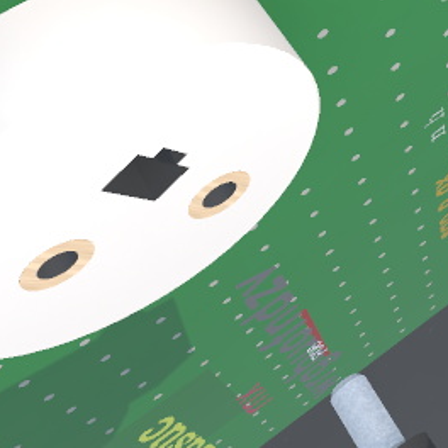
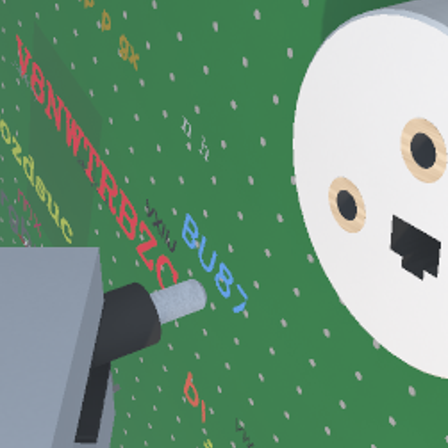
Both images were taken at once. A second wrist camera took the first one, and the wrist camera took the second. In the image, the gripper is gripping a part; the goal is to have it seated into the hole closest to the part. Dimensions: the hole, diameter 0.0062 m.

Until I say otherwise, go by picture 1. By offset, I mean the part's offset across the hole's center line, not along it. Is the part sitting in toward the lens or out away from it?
in
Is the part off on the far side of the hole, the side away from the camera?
No
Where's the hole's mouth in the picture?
(219, 194)
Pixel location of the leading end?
(344, 383)
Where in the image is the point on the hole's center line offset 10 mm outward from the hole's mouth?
(250, 245)
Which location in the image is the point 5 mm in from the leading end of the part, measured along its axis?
(365, 417)
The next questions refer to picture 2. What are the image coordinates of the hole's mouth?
(346, 205)
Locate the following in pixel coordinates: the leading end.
(200, 292)
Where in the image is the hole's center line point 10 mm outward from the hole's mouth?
(304, 220)
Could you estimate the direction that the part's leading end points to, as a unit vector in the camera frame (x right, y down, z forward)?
[0.84, -0.32, 0.44]
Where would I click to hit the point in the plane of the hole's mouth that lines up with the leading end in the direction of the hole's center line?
(363, 232)
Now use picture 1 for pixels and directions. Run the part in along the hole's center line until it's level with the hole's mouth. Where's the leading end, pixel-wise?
(217, 175)
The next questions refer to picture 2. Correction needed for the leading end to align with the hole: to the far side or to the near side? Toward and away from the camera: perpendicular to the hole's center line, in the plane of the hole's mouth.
far side
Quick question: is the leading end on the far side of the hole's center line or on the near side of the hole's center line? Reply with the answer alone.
near side
